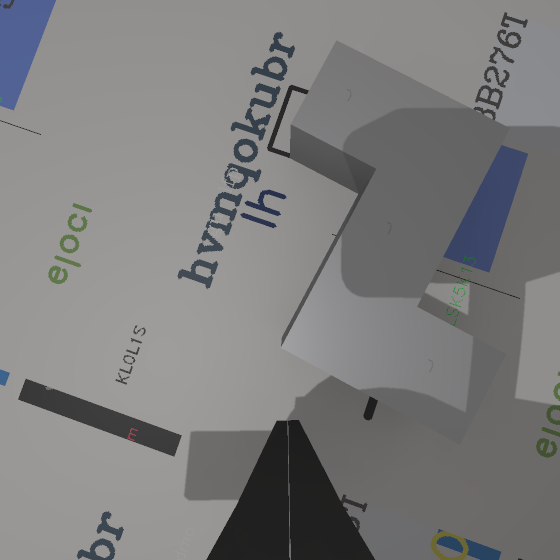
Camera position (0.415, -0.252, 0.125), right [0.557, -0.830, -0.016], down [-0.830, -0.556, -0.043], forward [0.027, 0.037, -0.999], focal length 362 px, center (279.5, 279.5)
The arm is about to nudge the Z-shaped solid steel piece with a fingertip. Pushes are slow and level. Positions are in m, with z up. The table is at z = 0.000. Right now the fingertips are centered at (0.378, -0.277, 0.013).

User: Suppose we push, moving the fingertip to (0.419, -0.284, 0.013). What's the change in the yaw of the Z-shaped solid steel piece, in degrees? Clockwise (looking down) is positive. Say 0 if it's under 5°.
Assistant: -11

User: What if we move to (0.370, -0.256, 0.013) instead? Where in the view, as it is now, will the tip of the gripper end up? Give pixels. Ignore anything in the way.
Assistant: (215, 425)

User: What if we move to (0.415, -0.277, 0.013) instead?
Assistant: (353, 341)

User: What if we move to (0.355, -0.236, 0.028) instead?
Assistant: (112, 446)

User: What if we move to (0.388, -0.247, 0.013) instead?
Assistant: (224, 357)
